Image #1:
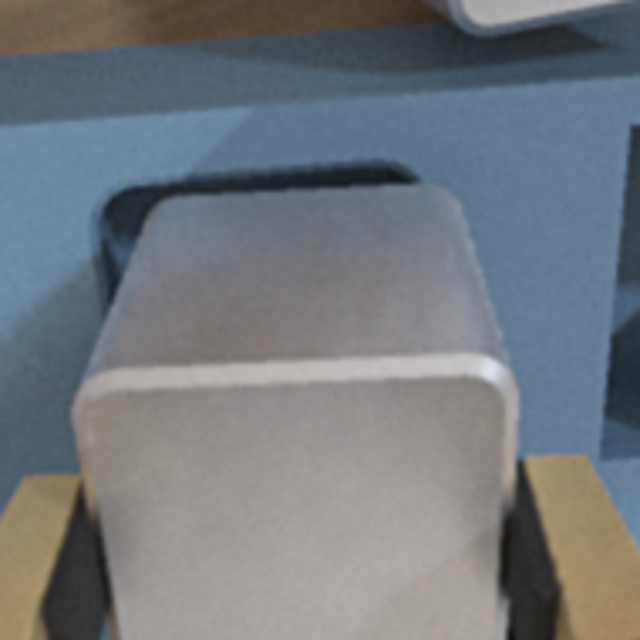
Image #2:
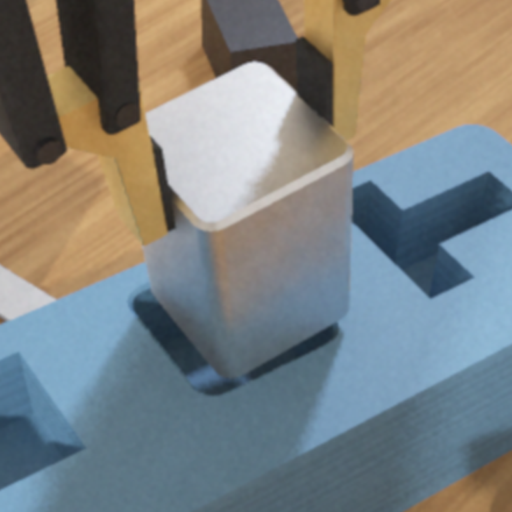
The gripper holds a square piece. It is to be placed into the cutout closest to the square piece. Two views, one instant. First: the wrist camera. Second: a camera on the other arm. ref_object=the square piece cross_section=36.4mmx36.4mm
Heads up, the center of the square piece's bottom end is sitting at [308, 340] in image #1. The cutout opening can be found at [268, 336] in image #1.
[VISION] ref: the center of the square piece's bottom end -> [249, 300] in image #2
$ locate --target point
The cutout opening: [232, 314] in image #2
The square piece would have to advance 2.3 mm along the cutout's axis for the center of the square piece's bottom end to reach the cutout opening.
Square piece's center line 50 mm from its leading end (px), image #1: [302, 562]
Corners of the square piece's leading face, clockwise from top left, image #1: [152, 205], [452, 190], [446, 459], [184, 469]
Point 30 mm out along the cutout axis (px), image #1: [287, 440]
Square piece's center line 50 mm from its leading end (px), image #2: [233, 138]
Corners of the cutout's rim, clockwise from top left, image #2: [123, 296], [255, 238], [343, 332], [206, 399]
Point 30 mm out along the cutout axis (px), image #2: [232, 217]
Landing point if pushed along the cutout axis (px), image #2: [249, 306]
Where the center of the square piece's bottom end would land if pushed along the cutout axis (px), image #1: [306, 333]
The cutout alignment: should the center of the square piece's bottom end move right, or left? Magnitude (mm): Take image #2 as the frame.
Left, 4.0 mm
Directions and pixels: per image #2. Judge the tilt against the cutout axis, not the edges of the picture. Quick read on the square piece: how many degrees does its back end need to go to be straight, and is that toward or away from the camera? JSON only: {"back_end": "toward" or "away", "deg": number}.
{"back_end": "away", "deg": 5}
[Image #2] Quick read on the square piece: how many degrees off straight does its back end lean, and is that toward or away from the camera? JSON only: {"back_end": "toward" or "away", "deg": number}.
{"back_end": "toward", "deg": 5}
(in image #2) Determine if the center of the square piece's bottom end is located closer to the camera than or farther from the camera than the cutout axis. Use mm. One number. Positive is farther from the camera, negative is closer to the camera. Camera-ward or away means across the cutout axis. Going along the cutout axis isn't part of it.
2.5
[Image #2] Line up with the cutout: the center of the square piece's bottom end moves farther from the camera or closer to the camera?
Closer
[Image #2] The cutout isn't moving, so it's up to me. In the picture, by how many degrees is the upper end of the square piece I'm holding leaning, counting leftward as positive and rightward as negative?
4°
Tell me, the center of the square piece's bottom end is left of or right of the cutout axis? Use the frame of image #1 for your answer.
Right
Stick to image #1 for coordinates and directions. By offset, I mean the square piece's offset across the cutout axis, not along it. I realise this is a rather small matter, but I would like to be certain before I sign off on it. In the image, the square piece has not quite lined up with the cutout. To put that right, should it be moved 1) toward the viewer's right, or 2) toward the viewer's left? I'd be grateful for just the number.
2
